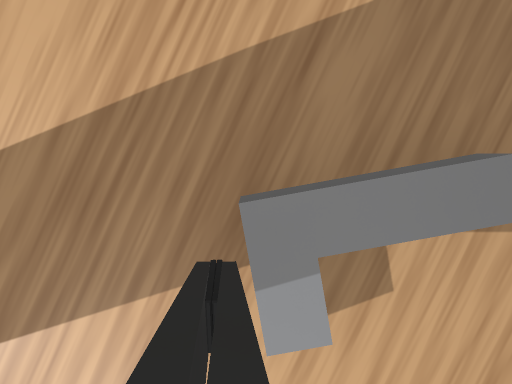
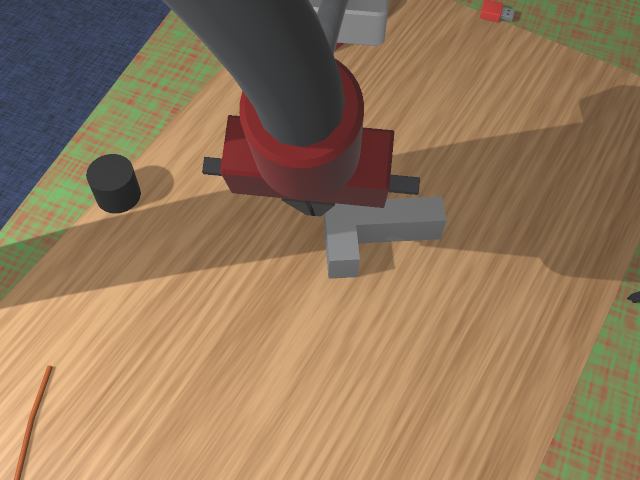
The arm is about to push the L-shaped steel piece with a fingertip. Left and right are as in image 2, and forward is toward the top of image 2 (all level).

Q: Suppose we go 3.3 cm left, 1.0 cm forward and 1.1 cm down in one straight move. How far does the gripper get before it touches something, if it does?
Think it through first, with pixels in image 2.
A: Path of the gripper's tip: (314, 205) to (271, 201)
Height above the table: 5.1 cm to 4.1 cm
Nothing is in the way.
Answer: All the way
